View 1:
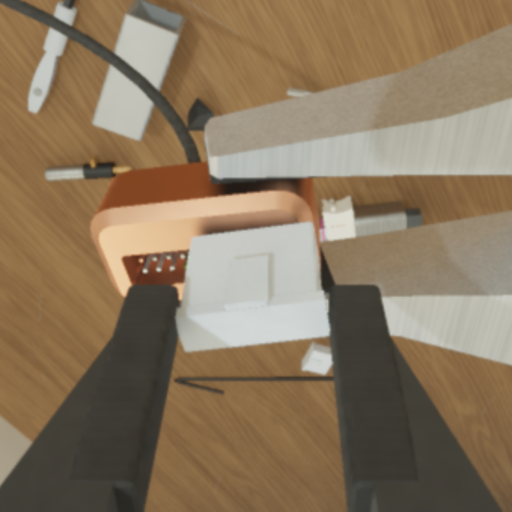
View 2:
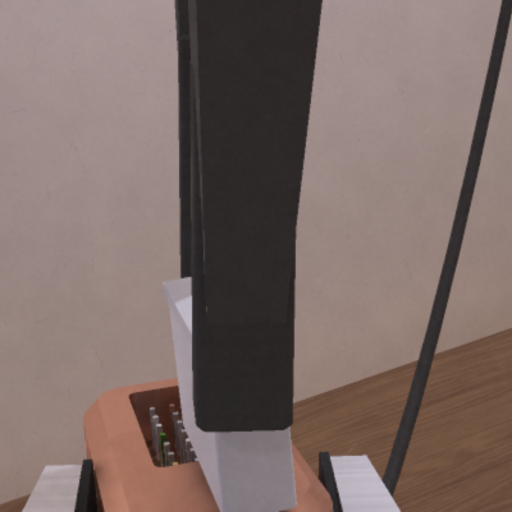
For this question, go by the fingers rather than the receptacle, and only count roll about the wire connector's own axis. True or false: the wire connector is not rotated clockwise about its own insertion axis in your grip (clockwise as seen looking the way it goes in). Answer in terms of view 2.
True

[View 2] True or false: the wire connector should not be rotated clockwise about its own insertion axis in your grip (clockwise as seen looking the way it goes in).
False

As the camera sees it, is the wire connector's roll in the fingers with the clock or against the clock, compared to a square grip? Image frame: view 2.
against the clock

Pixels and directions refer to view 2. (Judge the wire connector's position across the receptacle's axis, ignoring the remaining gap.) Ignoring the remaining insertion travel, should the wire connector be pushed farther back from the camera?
Yes.

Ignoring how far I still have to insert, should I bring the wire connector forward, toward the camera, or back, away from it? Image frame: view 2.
I should bring it back.

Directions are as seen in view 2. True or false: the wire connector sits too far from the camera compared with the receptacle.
False

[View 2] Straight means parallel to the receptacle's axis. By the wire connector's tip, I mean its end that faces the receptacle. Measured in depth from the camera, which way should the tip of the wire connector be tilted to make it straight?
Toward the camera

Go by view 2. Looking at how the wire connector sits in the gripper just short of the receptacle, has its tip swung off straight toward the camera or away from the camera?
Its tip has swung 3° away from the camera.

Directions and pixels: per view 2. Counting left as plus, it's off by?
-7.7 mm

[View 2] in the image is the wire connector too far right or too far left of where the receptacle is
too far right
